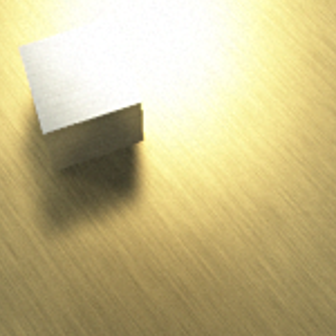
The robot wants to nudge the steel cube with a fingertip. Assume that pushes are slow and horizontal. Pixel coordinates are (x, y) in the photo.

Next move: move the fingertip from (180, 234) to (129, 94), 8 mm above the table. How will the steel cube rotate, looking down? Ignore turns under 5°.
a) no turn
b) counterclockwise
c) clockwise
b
